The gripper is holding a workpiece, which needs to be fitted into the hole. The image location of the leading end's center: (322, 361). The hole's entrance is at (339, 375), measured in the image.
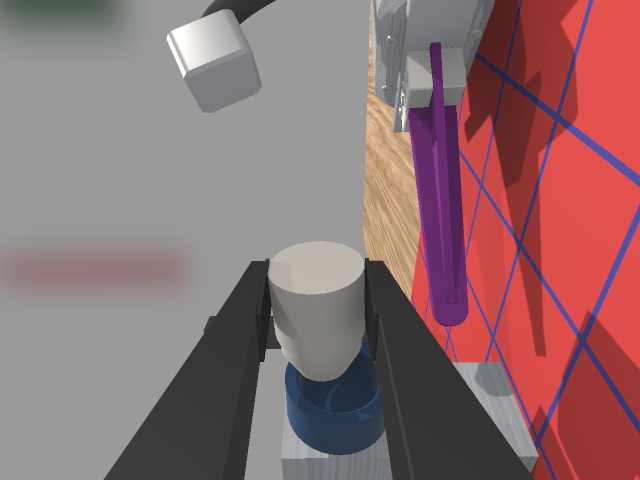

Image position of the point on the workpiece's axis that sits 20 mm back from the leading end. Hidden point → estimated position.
(319, 318)

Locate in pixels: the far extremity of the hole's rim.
(339, 344)

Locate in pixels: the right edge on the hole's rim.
(379, 376)

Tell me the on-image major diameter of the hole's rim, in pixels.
81

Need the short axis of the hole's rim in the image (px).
66

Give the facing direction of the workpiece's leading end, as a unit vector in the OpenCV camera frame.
[0.06, 0.87, 0.49]

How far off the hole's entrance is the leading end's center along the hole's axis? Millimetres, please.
4 mm

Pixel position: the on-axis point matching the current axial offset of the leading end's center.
(339, 368)

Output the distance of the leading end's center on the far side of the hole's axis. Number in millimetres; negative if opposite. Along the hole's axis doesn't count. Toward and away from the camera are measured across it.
3

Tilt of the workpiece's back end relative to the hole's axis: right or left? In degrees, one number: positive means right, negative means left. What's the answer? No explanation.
-3.6

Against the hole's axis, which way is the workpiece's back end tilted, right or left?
left

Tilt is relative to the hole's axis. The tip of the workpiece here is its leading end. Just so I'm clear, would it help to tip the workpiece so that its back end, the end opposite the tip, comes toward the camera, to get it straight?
Yes

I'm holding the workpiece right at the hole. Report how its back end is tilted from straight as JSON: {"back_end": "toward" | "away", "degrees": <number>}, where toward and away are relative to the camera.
{"back_end": "away", "degrees": 6.0}

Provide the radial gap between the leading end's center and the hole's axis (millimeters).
6
